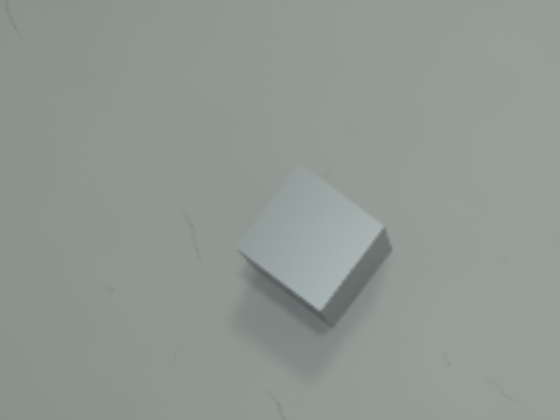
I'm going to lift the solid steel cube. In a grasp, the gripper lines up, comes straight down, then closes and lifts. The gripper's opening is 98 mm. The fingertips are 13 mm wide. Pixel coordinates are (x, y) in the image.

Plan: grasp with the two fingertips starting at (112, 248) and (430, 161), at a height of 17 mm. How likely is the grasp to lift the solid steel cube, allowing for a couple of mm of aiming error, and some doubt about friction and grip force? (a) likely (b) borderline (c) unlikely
c
